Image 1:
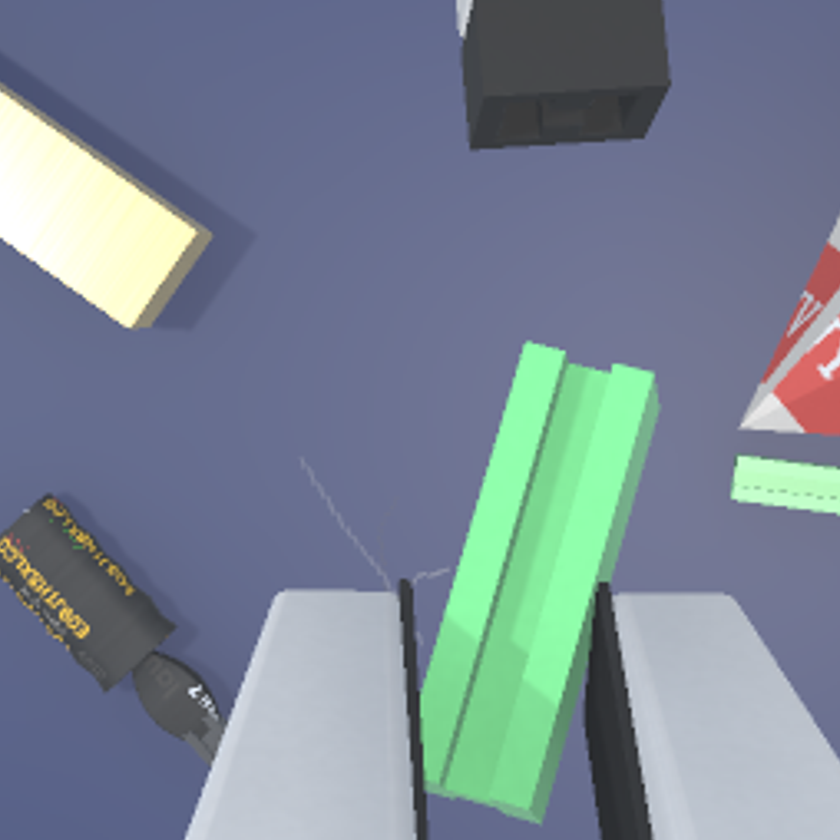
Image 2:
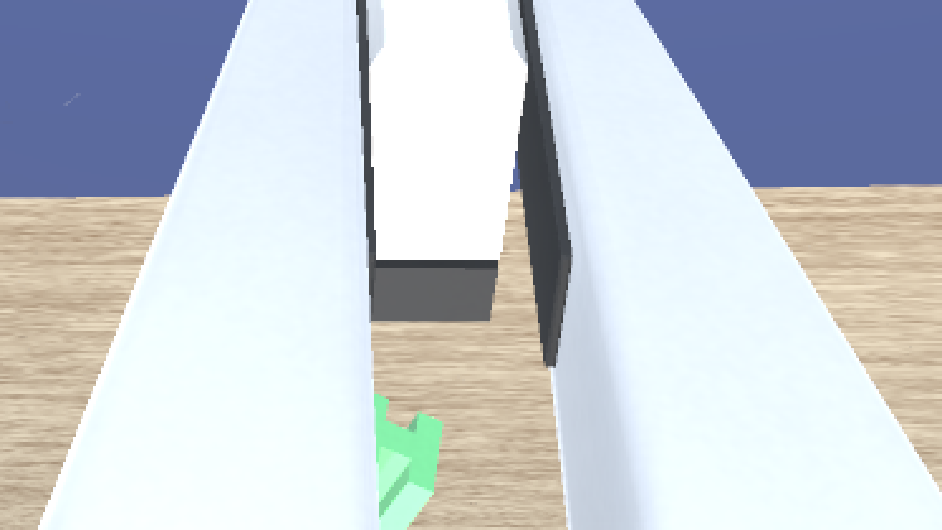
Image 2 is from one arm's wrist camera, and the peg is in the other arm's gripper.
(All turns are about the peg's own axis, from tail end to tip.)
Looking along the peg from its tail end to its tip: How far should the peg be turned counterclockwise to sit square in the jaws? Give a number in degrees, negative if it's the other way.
-12
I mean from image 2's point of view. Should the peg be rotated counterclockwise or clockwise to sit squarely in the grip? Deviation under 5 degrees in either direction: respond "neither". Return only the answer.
counterclockwise
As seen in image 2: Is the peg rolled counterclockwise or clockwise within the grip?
clockwise
